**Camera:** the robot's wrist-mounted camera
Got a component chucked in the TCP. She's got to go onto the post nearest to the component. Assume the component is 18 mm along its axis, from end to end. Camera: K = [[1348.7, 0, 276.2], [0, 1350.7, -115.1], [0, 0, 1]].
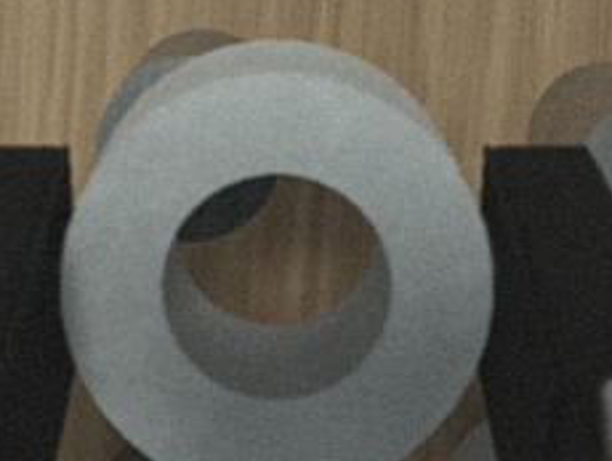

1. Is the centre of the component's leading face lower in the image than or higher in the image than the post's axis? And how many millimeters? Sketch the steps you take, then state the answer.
Leading end at (276, 226), post at (188, 149)
Gap along the axis ≈ 5.5 mm
Pushed straight on, it lands at (276, 214)
Its miss has a component of 64.7 px down in the image
Scale that way ≈ 9.17 px/mm
Offset = 64.7 / 9.17 = 7.1 mm
Final answer: lower, 7.1 mm

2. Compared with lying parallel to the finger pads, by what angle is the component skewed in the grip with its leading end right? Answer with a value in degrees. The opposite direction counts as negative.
0

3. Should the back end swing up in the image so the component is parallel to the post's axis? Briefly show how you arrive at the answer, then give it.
Leading end at (276, 226)
10 mm back along its center line: (276, 258)
If it were straight, that would be at (276, 252)
The difference has a component of 5.6 px down in the image
At about 10.25 px/mm, that's 5.6 / 10.25 = 0.5 mm
Its back end leans asin(0.5 / 10) = 3° that way, so its leading end points up in the image
Final answer: yes

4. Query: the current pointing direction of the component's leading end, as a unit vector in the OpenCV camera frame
[0.00, -0.06, 1.00]

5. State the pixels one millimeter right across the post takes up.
9.2

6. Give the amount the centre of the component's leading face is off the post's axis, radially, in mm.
11.9 mm
